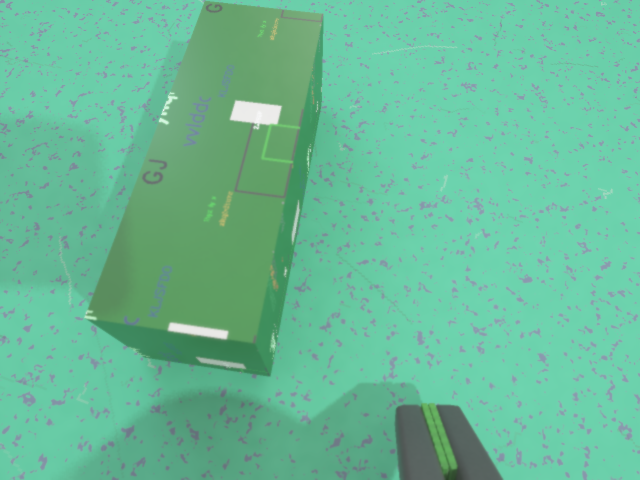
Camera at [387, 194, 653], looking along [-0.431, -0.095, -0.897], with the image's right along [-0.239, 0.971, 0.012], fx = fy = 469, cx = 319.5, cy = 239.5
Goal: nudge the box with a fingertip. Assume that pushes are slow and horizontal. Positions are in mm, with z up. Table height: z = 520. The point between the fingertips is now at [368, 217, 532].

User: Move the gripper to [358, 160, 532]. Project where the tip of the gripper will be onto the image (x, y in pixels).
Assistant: [214, 318]

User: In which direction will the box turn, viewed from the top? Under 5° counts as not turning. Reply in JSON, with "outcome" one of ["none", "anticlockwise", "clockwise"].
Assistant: {"outcome": "clockwise"}
